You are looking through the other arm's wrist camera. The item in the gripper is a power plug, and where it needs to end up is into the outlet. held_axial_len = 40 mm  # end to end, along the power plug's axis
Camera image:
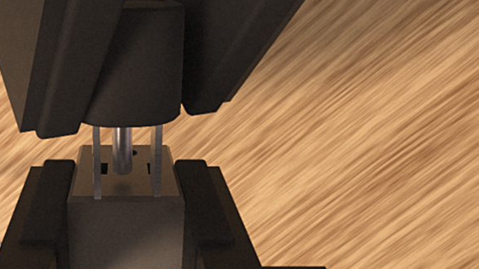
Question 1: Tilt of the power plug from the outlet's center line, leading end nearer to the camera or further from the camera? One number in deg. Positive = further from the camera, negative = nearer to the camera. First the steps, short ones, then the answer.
Leading end at [124, 182]
30 mm back along its center line: [124, 51]
If it were straight, that would be at [124, 51]
The difference has a component of 0.3 px nearer to the camera
At about 0.77 px/mm, that's 0.3 / 0.77 = 0.4 mm
Its back end leans asin(0.4 / 30) = 1° that way, so its leading end points further from the camera
=> 1
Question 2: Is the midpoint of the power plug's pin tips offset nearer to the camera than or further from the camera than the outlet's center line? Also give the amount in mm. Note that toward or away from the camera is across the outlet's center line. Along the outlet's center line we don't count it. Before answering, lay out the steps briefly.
Leading end at [124, 182], outlet at [127, 160]
Gap along the axis ≈ 1.8 mm
Pushed straight in, it lands at [124, 189]
Its miss has a component of 28.4 px nearer to the camera
Scale that way ≈ 1.65 px/mm
Offset = 28.4 / 1.65 = 17.2 mm
=> nearer, 17.2 mm
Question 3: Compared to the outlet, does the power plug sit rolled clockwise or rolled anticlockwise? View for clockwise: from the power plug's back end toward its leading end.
anticlockwise
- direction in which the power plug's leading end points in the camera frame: [0.00, 0.94, 0.35]
